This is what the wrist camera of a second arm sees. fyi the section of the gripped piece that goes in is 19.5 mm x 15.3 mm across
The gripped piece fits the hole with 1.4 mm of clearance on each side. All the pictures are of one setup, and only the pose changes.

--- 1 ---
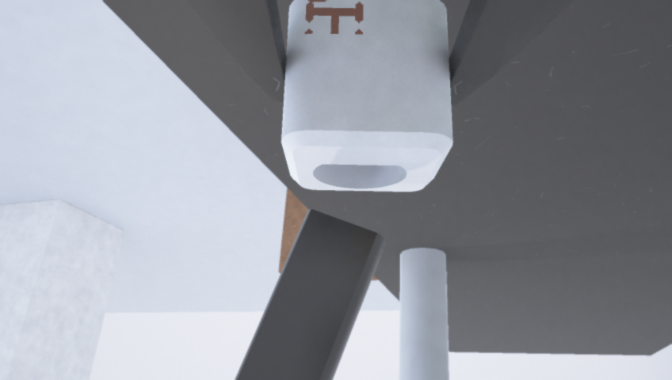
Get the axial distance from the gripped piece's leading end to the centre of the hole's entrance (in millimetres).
12.6

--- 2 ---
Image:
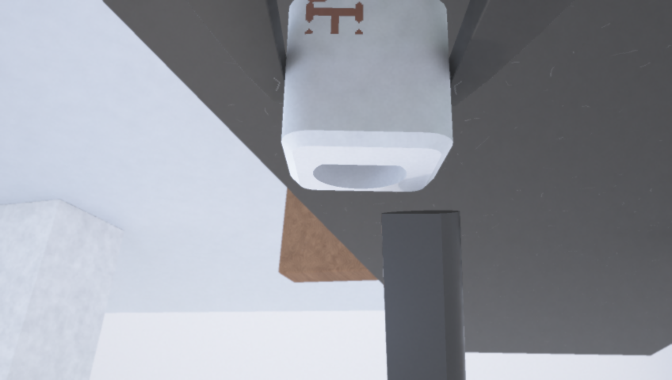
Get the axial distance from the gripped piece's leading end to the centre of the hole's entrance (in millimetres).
6.5

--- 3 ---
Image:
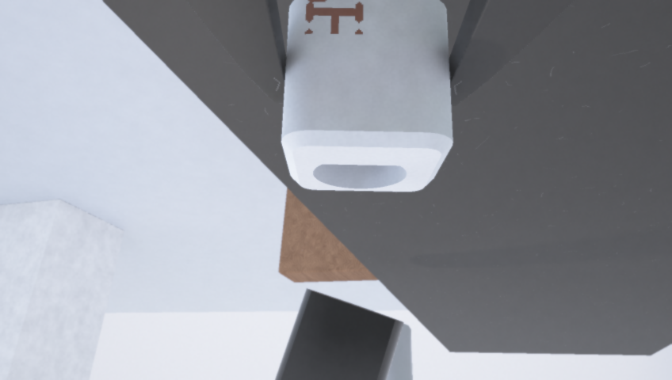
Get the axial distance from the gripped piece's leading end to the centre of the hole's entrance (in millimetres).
31.5

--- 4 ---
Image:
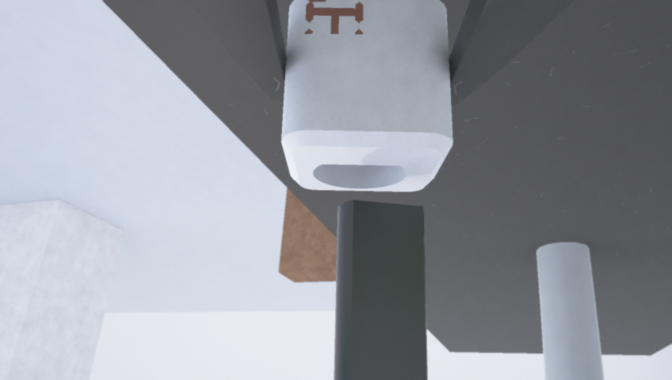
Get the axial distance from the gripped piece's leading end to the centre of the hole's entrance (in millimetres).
8.9

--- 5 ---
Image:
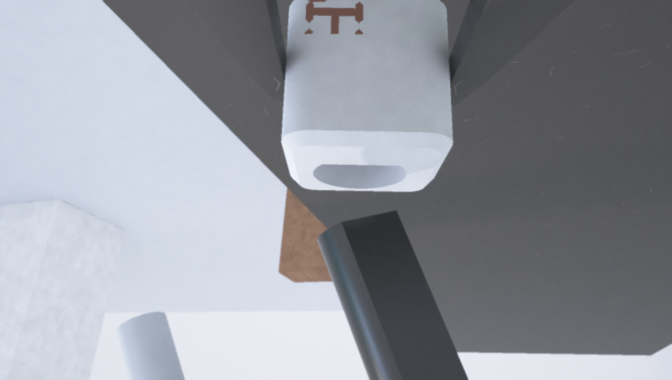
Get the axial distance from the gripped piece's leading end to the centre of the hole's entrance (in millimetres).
12.4

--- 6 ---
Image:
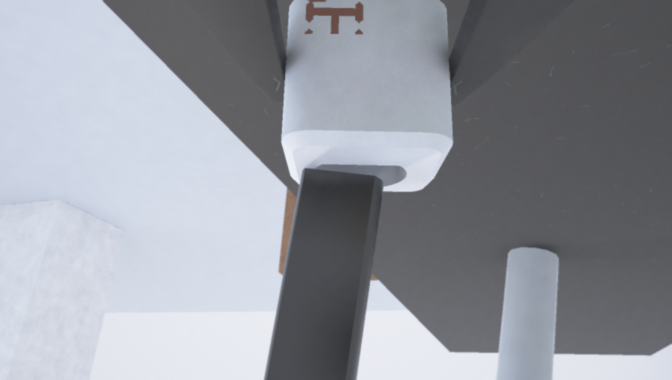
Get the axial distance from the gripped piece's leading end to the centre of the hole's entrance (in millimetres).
1.5

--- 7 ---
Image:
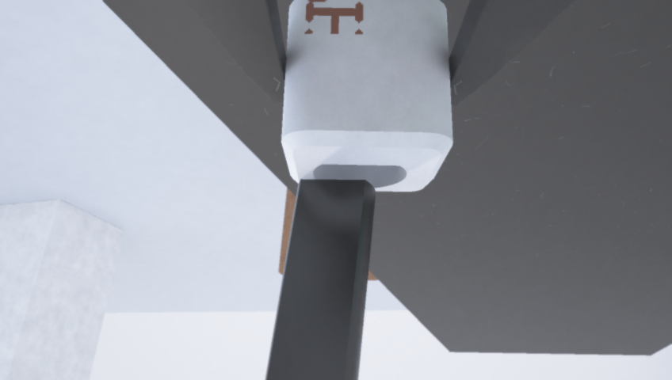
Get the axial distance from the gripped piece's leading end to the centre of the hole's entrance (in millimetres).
1.6

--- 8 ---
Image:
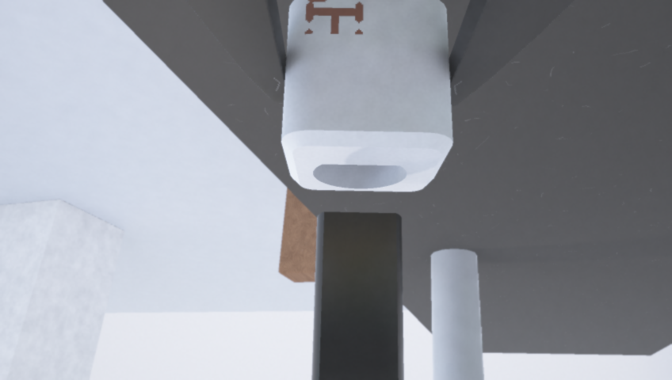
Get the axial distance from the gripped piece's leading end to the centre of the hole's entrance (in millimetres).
10.7
